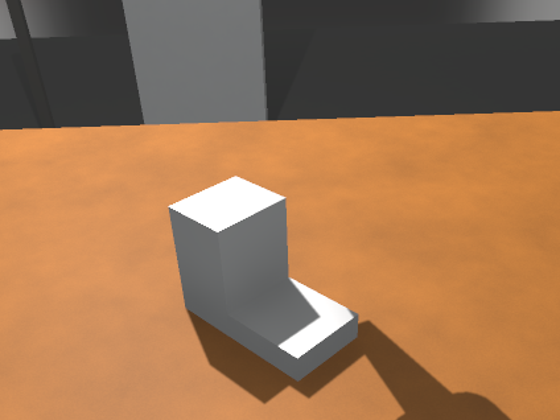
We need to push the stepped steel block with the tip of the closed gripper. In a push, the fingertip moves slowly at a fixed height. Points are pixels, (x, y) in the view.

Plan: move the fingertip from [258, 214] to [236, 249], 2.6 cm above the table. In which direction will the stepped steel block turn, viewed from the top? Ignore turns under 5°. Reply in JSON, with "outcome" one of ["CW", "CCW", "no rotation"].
{"outcome": "CCW"}
